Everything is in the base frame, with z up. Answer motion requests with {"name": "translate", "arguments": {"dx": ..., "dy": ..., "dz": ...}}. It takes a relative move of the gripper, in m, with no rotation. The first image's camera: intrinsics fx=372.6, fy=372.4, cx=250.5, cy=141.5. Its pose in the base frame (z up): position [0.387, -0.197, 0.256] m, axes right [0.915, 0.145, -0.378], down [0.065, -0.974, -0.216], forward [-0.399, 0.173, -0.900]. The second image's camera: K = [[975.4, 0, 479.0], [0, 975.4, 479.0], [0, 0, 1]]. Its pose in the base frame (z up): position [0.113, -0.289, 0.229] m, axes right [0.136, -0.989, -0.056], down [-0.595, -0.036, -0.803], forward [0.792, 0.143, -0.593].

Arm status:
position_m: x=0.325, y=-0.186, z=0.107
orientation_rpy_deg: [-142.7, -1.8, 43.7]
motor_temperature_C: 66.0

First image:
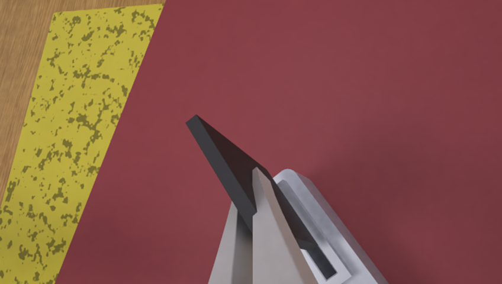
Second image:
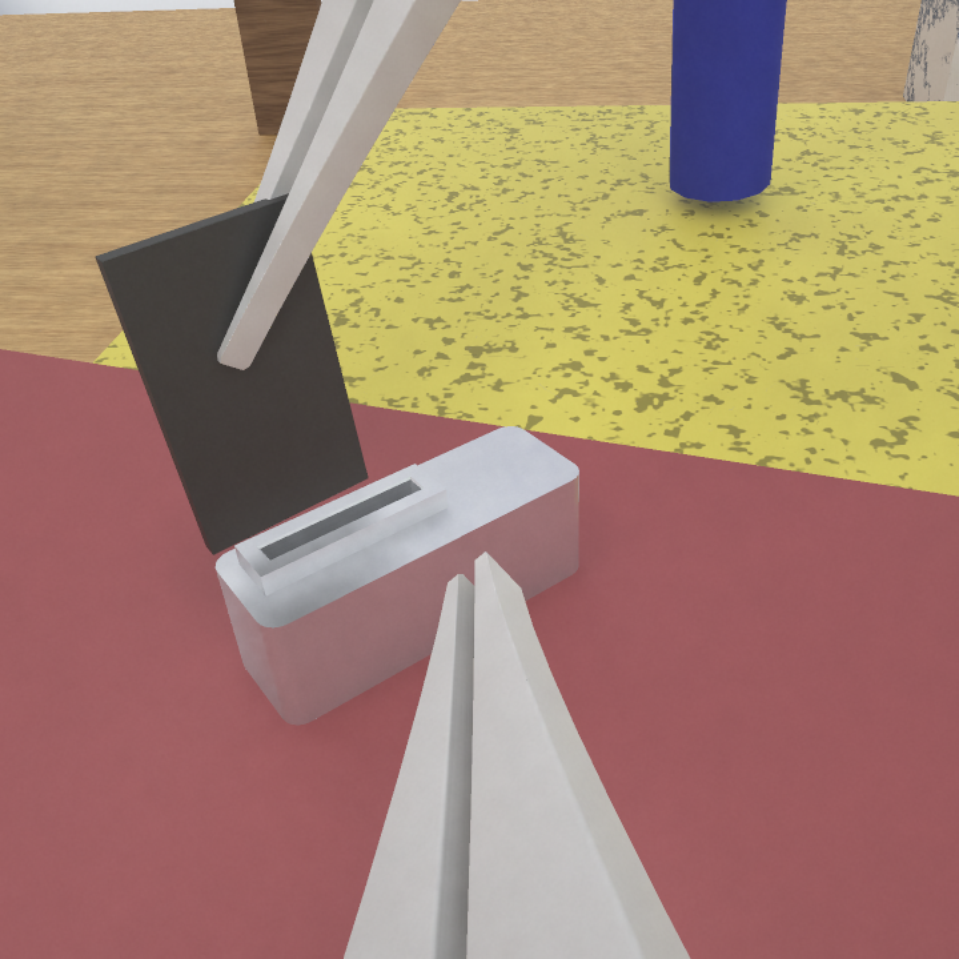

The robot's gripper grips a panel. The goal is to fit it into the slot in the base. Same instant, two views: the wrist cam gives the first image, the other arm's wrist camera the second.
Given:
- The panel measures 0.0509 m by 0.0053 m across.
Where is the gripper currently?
x=0.325, y=-0.186, z=0.107

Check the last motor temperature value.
66.0 C

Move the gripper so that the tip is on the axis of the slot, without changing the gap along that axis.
{"name": "translate", "arguments": {"dx": 0.008, "dy": -0.013, "dz": 0.000}}
